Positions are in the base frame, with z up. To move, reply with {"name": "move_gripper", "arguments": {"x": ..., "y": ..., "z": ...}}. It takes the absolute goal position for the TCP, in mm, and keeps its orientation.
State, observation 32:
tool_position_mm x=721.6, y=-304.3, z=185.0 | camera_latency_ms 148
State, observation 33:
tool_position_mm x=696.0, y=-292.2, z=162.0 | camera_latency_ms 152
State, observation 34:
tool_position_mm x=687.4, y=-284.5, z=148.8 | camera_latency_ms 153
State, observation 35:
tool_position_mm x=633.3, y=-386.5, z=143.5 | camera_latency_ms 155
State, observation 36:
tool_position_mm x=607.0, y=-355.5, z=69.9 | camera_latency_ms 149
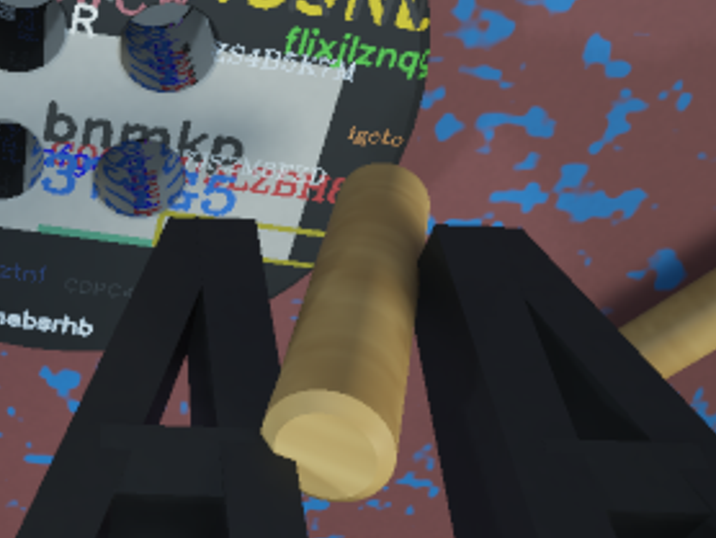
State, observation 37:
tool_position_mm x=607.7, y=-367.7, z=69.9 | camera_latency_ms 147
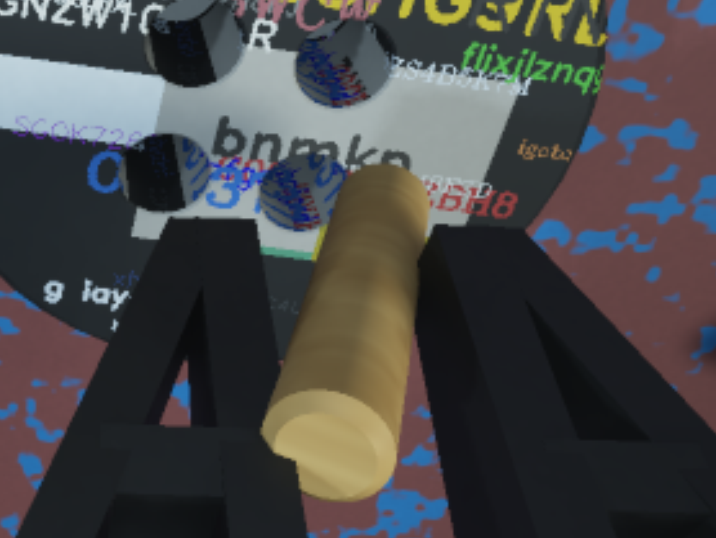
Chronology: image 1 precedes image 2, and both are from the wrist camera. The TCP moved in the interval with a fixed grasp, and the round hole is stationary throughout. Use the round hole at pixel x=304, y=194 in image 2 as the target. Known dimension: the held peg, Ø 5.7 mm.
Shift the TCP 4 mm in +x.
{"name": "move_gripper", "arguments": {"x": 611.7, "y": -367.7, "z": 69.9}}
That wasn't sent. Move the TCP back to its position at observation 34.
{"name": "move_gripper", "arguments": {"x": 687.4, "y": -284.5, "z": 148.8}}
